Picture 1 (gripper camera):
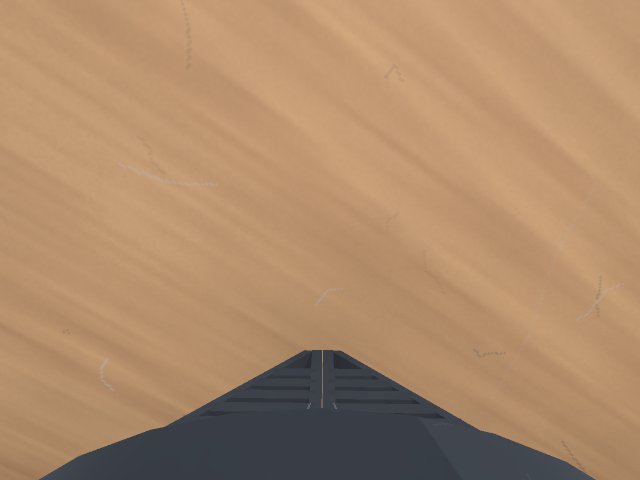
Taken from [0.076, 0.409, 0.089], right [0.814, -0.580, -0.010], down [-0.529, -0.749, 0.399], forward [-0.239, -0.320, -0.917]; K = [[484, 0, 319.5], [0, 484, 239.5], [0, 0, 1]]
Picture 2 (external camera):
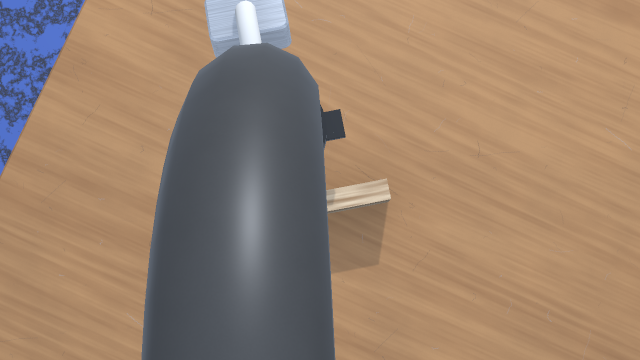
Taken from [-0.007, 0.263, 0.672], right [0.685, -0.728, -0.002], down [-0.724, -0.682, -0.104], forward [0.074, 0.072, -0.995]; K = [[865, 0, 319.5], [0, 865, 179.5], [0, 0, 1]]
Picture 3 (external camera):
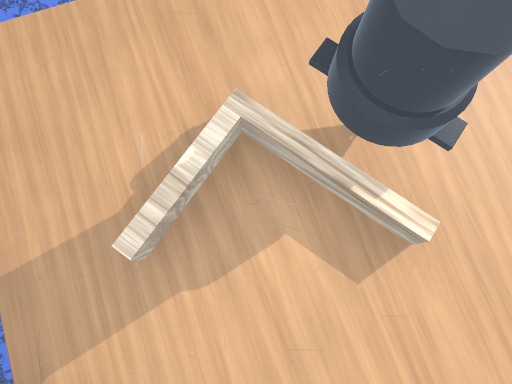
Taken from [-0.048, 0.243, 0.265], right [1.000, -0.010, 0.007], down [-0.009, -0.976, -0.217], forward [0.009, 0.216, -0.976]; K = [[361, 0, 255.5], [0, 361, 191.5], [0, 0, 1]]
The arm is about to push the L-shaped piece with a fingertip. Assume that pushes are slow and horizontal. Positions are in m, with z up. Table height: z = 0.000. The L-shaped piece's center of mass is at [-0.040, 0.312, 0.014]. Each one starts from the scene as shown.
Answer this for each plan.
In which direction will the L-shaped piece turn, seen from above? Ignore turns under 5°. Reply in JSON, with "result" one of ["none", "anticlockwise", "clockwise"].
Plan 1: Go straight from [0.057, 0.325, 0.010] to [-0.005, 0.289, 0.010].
{"result": "clockwise"}
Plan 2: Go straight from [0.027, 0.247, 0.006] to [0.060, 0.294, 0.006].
{"result": "anticlockwise"}
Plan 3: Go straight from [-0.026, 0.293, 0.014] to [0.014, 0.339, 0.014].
{"result": "anticlockwise"}
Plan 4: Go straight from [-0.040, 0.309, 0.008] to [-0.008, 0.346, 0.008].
{"result": "none"}
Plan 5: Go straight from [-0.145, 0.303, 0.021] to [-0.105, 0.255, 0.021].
{"result": "anticlockwise"}
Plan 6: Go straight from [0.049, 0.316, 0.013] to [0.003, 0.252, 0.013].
{"result": "clockwise"}
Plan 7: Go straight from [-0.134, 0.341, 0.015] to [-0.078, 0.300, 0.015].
{"result": "anticlockwise"}
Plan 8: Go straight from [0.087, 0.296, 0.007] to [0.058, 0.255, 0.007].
{"result": "clockwise"}
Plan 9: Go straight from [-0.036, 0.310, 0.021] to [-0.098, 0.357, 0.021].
{"result": "none"}
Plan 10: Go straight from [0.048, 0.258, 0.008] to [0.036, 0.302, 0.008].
{"result": "anticlockwise"}
